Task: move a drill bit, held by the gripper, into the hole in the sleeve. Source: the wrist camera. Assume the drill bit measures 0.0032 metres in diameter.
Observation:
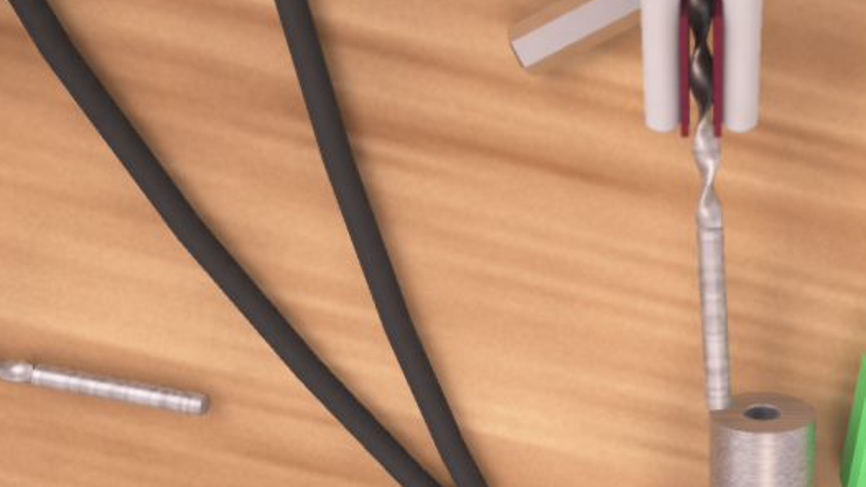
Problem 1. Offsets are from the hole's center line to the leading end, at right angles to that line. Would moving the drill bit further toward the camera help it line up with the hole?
No
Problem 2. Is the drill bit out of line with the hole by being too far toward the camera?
Yes
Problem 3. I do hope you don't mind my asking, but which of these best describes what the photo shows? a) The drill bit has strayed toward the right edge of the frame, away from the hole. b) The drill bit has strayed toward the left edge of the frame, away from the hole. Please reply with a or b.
b
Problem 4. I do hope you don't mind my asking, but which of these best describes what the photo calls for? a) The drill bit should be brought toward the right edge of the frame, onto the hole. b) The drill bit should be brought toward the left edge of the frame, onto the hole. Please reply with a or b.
a
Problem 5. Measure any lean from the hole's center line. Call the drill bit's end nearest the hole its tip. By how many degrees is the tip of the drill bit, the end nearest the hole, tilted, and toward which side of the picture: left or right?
2.7° to the right
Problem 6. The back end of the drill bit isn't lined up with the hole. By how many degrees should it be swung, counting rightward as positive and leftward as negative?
+2.7°
